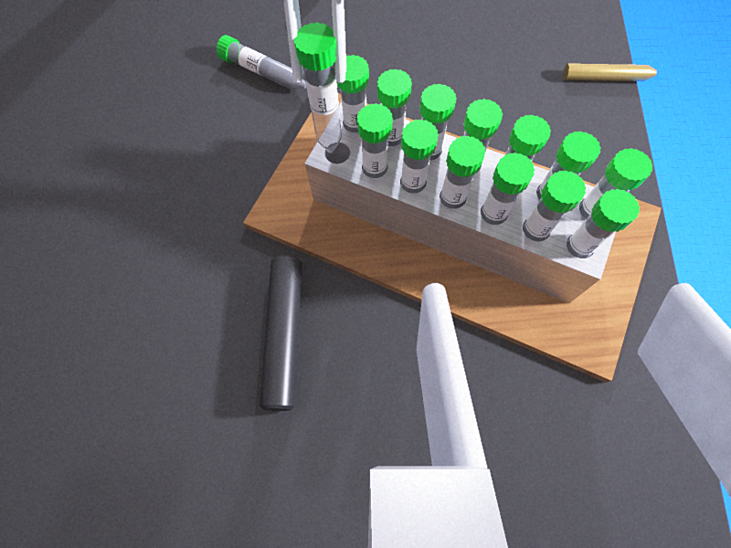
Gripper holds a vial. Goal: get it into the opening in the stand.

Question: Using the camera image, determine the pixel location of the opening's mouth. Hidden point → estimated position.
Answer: (337, 152)
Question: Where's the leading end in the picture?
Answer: (330, 150)
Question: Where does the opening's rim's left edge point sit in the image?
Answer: (324, 154)
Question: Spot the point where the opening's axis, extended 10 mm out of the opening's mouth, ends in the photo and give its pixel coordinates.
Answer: (336, 143)
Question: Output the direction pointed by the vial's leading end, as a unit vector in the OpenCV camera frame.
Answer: [0.03, 0.35, 0.94]
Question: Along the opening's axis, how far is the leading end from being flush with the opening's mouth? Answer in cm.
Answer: 1.06 cm
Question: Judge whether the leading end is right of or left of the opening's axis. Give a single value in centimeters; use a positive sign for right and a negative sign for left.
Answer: -0.40
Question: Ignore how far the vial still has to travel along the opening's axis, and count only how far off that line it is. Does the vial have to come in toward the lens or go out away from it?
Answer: out
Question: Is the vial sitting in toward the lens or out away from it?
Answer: in
